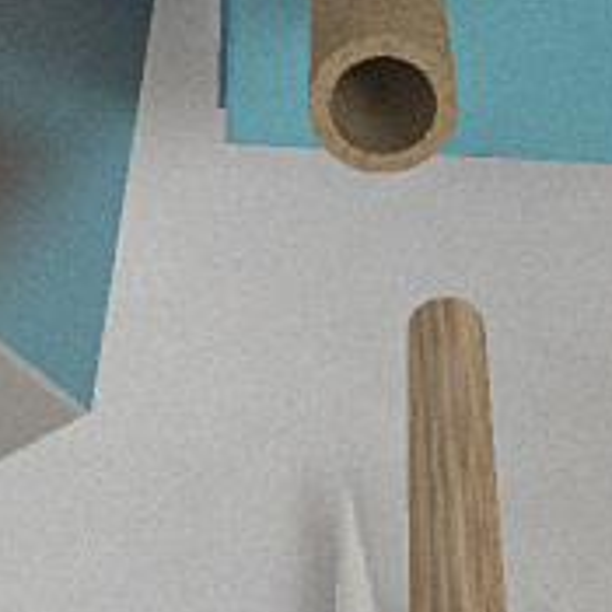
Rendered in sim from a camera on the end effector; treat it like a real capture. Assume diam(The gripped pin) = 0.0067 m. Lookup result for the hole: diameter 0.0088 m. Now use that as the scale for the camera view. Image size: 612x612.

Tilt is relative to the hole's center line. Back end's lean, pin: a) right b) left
b
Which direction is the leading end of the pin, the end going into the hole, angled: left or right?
right
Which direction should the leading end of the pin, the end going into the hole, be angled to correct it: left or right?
left
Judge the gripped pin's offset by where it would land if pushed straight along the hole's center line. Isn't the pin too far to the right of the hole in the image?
Yes
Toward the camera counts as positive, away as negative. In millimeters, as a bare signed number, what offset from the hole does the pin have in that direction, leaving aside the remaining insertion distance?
-21.4
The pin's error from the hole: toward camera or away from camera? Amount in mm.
Away from camera, 21.4 mm.
